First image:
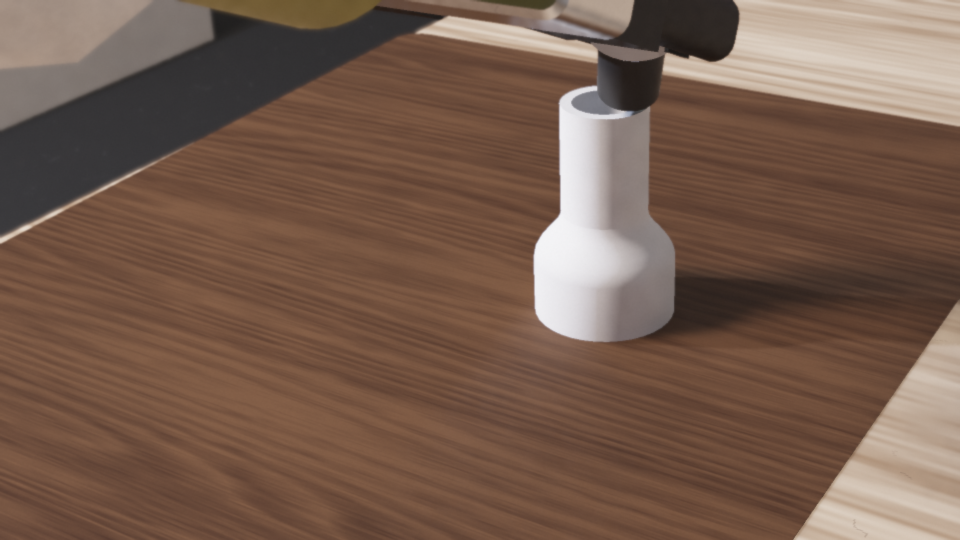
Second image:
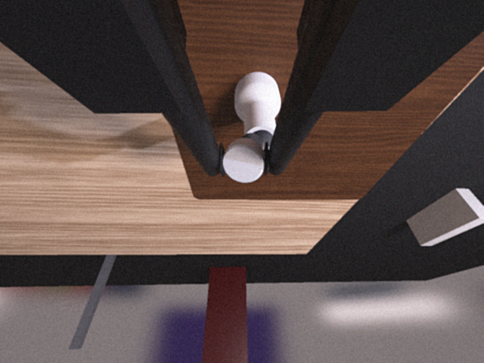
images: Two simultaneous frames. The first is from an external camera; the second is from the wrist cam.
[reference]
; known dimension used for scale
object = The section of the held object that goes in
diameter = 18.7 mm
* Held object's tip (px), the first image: (628, 89)
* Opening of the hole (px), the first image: (604, 102)
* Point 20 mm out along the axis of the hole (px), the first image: (604, 35)
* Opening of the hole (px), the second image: (261, 140)
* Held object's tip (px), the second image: (251, 144)
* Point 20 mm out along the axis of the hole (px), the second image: (262, 158)
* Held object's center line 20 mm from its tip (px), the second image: (246, 155)
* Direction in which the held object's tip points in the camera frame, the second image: [0.18, -0.55, 0.82]
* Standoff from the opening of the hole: 5.1 mm
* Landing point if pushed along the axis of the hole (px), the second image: (251, 139)
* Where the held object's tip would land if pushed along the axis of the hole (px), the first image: (628, 106)

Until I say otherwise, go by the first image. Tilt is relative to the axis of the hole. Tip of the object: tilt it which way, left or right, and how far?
3° to the right

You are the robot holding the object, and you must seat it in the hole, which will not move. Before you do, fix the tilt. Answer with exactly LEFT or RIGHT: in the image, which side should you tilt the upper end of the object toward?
LEFT

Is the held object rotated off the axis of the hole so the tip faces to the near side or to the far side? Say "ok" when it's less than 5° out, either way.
Far side

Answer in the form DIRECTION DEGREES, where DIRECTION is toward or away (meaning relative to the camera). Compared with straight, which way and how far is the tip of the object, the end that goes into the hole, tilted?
away 22

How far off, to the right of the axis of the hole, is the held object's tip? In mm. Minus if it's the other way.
6.6

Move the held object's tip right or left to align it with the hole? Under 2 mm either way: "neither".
Left

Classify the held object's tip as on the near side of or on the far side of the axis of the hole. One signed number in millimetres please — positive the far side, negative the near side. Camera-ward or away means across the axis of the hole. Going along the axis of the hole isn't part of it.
-3.5
